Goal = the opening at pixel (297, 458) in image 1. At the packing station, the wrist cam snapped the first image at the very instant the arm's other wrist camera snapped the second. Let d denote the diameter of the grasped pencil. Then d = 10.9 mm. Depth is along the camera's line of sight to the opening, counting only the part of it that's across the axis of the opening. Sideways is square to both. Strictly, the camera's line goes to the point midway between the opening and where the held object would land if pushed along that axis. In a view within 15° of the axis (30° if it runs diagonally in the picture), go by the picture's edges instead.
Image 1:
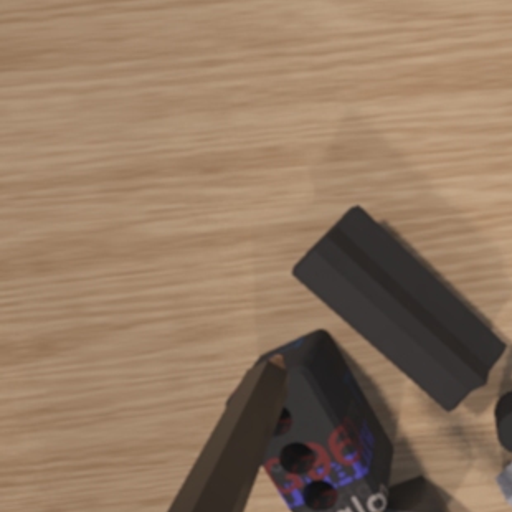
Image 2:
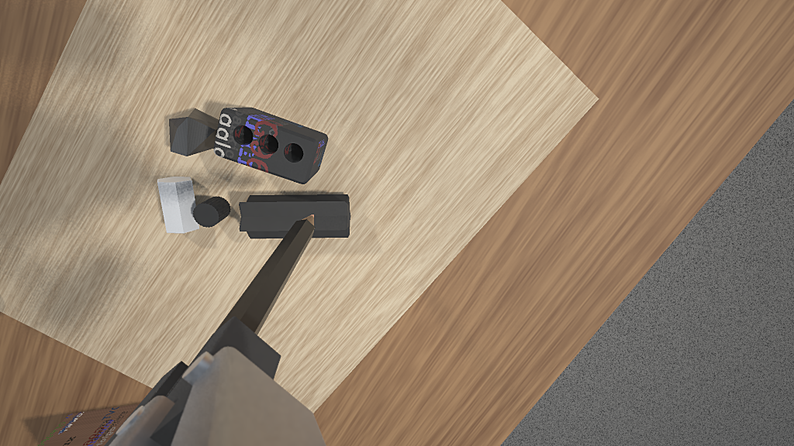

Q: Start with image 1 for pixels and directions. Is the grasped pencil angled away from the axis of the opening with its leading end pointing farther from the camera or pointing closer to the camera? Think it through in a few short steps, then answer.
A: If it were straight, the grasped pencil would be seen about 23° from end-on
It's seen about 20° from end-on
Its tail end leans 23 - 20 = 3° closer to the camera, so its leading end points farther from the camera
So: Farther

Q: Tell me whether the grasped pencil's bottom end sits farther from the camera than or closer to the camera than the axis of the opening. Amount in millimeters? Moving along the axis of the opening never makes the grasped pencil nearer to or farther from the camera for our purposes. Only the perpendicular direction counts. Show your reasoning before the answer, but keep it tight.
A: Image 1: leading end at [279, 356], opening at [297, 458]
Image 2: leading end at [312, 215], opening at [268, 144]
Let g be the gap along the axis, d the offset away from image 1's camera, and s the offset to the right in image 1
s ≈ -17.4 mm
In image 1 it looks -22.5 mm out along the axis: 0.48 g + 0.87 d + 0.06 s = -22.5
In image 2 it looks 41.3 mm across the axis (down is positive): -1.0 d - 0.02 s = 41.3
Solving: g = 29.5 mm, d = -41.0 mm
So: 41.0 mm closer

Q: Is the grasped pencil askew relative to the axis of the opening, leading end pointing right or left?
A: Left

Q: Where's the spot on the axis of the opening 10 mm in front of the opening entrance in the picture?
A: [290, 473]

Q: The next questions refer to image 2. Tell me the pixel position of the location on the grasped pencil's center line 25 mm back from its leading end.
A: [300, 234]

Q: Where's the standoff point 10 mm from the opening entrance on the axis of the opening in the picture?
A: [262, 146]

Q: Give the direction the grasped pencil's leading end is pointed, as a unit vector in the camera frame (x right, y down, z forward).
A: [0.01, -0.38, 0.93]

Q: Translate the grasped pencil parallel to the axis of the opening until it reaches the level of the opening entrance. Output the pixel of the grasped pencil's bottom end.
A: [322, 200]

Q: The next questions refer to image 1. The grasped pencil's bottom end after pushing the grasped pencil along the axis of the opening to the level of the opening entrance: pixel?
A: [301, 324]
